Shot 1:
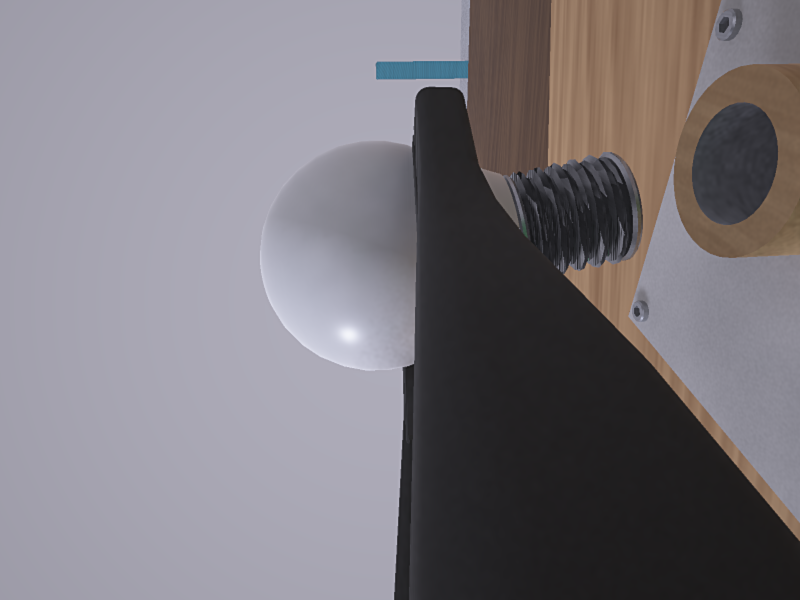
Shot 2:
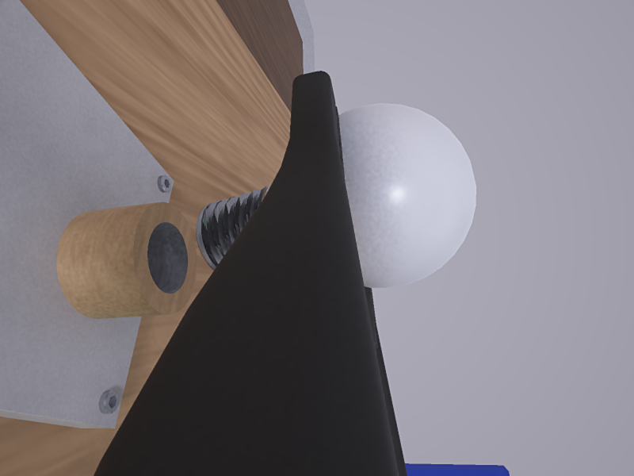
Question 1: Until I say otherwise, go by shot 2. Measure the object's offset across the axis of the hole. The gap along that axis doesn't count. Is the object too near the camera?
Yes

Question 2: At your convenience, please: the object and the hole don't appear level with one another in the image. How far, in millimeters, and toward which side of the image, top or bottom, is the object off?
Toward the top, 3.1 mm

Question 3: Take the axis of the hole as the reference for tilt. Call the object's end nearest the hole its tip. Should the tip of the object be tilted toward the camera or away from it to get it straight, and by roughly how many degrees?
Toward the camera, 9°

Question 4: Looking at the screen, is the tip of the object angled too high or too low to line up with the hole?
Too low
